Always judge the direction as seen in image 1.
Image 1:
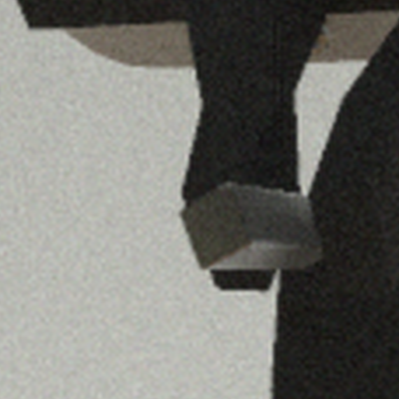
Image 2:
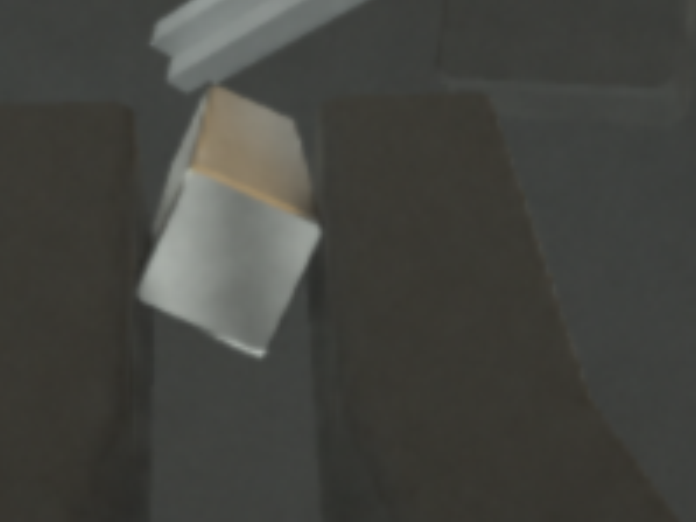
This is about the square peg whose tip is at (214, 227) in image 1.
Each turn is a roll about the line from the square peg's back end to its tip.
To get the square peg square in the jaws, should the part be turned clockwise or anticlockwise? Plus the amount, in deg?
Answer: 26° clockwise
